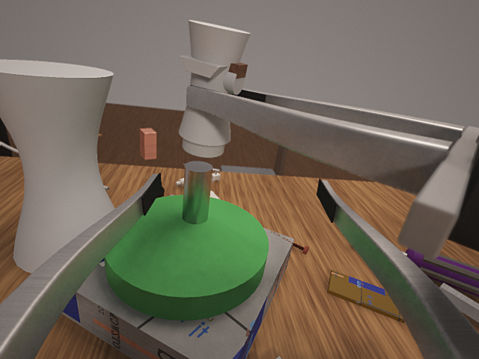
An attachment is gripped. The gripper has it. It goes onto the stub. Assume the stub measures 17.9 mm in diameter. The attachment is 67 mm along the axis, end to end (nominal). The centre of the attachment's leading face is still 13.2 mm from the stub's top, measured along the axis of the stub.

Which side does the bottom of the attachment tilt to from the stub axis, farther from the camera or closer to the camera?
Farther

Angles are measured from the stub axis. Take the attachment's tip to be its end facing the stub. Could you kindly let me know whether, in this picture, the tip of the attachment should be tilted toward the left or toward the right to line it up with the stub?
The tip should be tilted toward the right.

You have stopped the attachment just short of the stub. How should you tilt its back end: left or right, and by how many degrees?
Left, 3°

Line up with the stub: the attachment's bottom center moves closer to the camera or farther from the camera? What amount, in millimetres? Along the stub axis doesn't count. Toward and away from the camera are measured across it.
2 mm farther

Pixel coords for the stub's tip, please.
(198, 166)

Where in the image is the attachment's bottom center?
(203, 148)

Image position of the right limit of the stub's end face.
(212, 167)

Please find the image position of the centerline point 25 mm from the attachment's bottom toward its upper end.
(208, 108)

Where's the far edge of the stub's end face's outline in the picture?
(199, 161)

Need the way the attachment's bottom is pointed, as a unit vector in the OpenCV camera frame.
[-0.19, 0.85, 0.49]

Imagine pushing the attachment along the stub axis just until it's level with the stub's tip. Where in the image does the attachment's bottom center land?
(201, 167)

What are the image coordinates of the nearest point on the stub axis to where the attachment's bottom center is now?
(200, 146)
